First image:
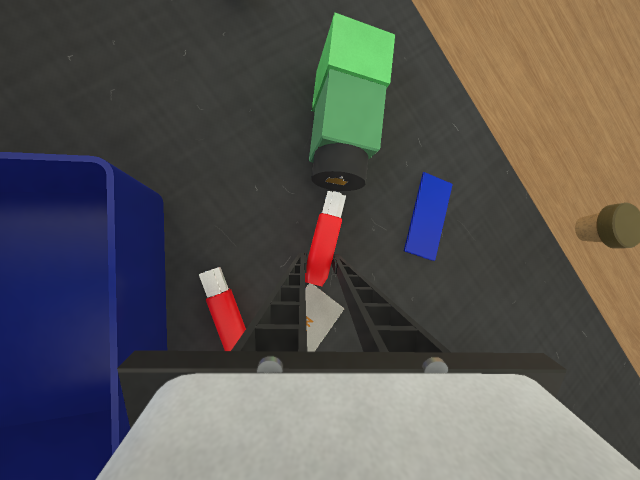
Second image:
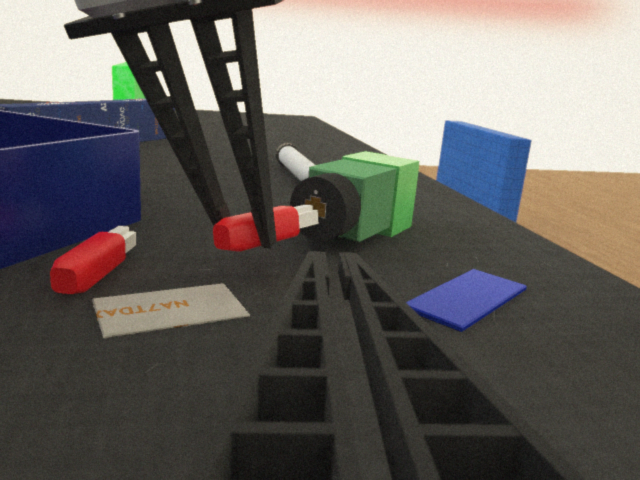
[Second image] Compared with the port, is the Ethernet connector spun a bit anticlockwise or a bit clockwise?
anticlockwise
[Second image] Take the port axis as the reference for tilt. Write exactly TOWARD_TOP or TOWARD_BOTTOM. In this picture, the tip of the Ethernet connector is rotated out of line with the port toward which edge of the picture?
TOWARD_BOTTOM
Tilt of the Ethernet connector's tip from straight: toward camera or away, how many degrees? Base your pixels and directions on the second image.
Toward, 7°
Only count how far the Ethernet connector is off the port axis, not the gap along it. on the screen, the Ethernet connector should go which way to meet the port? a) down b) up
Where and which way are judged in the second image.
b
